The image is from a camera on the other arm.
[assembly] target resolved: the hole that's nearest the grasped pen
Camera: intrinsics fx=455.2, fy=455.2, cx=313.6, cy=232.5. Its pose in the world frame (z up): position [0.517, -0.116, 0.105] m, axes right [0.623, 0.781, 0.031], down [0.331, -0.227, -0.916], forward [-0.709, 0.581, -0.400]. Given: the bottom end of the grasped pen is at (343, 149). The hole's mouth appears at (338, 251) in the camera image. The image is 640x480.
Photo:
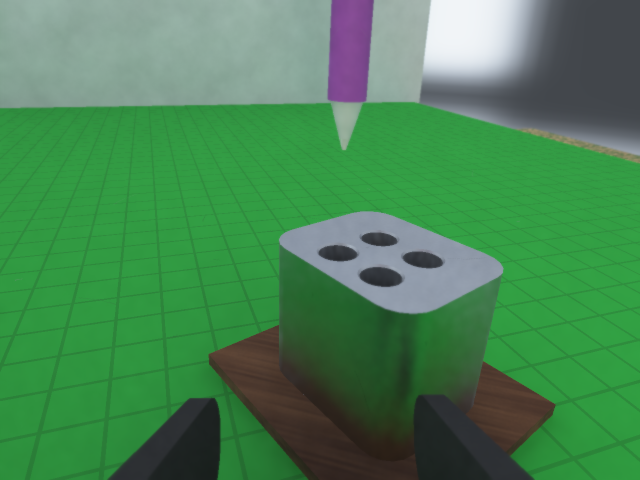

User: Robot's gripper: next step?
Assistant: It's lined up and straight, so guide it straight in.

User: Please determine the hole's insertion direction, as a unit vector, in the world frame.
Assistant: [0.00, 0.00, -1.00]

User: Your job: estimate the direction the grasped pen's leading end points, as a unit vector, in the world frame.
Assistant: [0.00, 0.00, -1.00]
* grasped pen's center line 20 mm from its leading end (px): (348, 66)
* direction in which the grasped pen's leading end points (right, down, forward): [-0.03, 0.92, 0.40]

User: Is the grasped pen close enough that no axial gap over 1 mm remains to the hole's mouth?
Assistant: no
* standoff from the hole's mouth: 28.9 mm
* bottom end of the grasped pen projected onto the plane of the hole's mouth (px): (338, 251)
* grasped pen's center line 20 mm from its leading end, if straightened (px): (348, 66)
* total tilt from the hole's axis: 0 degrees
